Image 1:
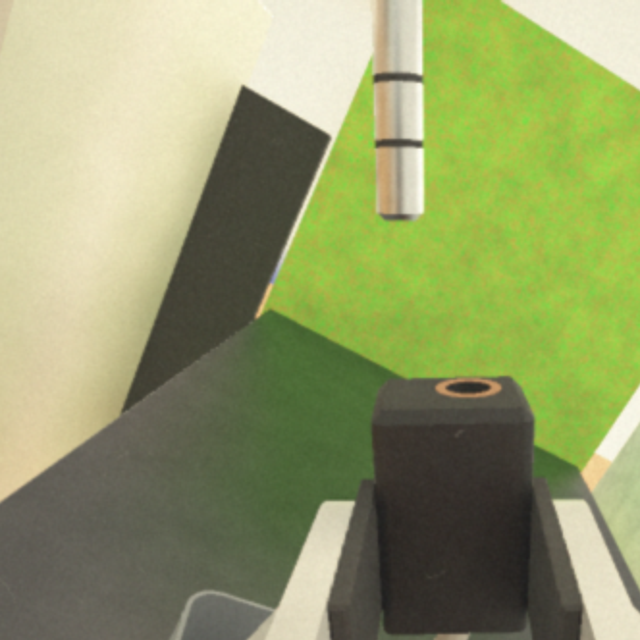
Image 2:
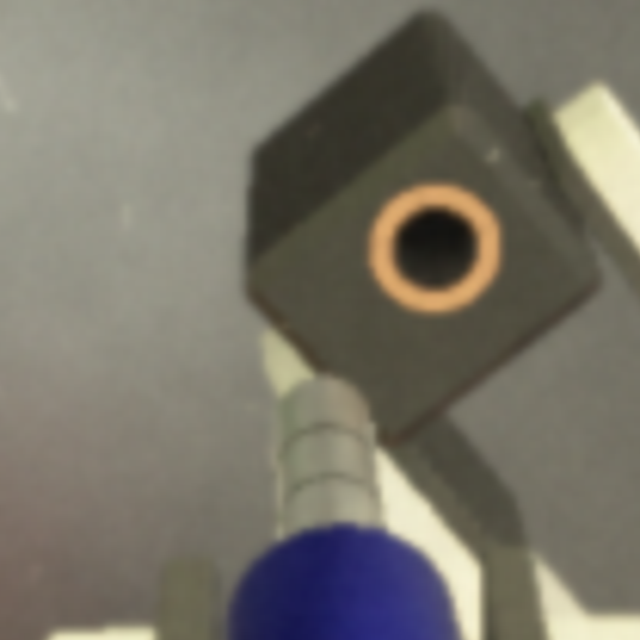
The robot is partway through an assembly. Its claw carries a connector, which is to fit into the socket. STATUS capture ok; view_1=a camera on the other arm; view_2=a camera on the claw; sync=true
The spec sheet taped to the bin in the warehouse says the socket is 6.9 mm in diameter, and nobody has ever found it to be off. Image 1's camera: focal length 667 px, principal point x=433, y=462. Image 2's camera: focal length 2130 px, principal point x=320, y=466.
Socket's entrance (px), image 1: x=468, y=387
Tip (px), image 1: x=400, y=220
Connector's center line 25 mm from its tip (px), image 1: x=396, y=6
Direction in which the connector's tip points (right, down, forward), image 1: [0.00, 0.92, 0.39]
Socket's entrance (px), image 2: x=435, y=248
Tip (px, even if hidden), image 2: x=321, y=416
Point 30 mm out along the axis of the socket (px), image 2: x=465, y=399
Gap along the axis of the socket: 23.5 mm
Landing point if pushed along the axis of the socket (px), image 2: x=316, y=297
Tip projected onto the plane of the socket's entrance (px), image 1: x=406, y=383

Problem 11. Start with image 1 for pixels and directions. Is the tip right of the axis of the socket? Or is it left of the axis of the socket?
Left

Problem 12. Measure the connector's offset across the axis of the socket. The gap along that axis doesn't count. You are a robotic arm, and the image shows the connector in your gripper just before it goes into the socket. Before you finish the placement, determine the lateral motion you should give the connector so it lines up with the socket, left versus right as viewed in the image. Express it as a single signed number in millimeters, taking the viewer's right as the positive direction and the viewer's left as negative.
+9.3 mm

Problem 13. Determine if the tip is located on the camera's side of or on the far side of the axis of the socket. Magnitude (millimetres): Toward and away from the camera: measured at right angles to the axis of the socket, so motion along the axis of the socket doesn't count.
Far side, 2.8 mm

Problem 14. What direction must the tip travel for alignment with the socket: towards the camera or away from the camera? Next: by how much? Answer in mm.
Towards, 2.8 mm
